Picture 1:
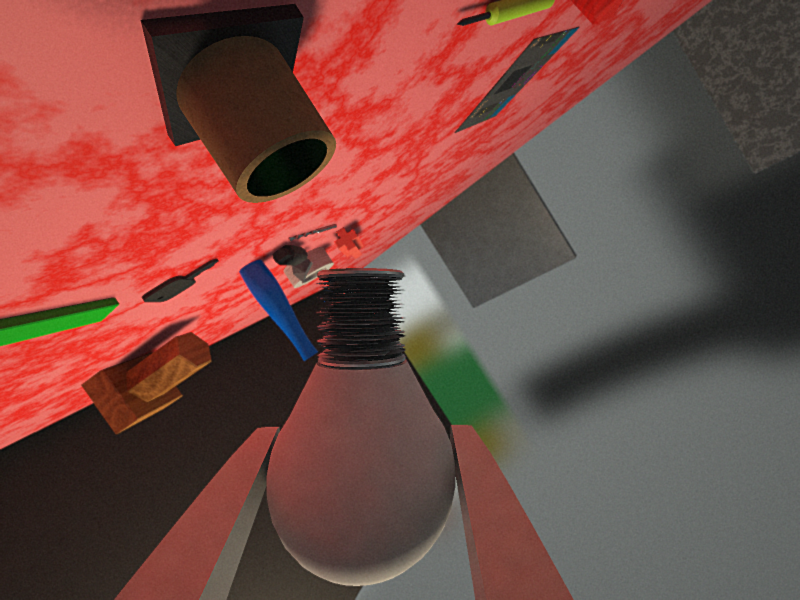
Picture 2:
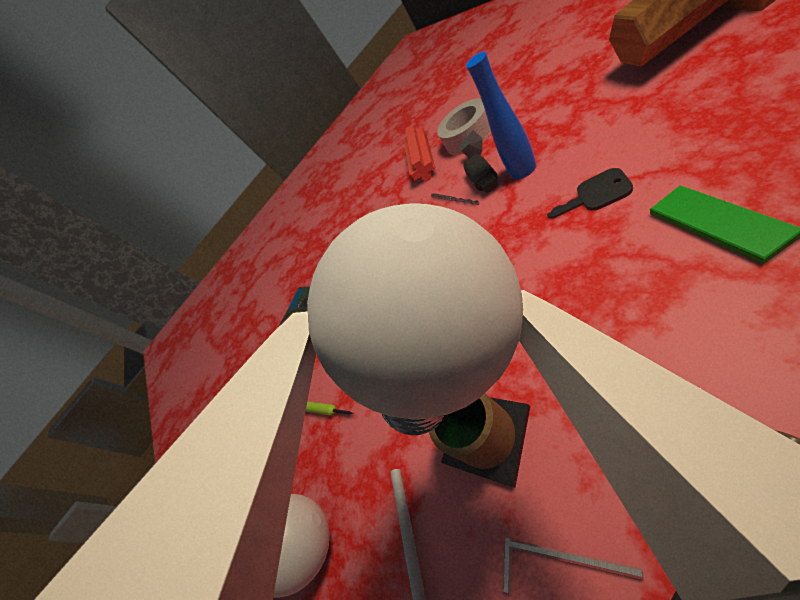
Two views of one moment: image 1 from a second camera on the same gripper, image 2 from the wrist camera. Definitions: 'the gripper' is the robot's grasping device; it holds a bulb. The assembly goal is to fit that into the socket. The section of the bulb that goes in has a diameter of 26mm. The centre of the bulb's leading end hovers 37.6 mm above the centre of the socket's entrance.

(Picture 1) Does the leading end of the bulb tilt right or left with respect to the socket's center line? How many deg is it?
32.4° right
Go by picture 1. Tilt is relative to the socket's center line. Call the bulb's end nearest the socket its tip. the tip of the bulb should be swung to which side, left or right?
left
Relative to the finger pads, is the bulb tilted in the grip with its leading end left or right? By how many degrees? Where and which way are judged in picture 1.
0.0°
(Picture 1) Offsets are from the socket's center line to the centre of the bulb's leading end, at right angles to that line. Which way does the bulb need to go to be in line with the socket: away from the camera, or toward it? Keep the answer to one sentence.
It needs to go away from the camera.
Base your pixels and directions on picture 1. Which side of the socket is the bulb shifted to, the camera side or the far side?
The camera side, 5.4 mm.
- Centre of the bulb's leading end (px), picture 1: (361, 271)
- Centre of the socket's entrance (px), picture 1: (288, 169)
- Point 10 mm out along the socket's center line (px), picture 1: (307, 198)
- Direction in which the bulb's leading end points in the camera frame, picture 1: [-0.01, -1.00, -0.02]
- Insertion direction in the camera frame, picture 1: [-0.54, -0.84, -0.05]
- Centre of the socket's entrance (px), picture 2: (458, 417)
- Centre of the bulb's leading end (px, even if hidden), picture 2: (413, 403)
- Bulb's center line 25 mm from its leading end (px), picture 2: (413, 372)
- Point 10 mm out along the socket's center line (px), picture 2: (448, 411)
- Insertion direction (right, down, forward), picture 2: [0.55, 0.50, 0.66]
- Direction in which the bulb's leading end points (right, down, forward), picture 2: [0.02, 0.63, 0.78]
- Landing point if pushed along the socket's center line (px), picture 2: (457, 430)
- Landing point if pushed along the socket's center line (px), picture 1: (288, 159)
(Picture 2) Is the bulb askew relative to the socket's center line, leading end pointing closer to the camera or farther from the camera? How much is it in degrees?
25.2° farther
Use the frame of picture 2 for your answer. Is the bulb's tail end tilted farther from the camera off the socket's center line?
No
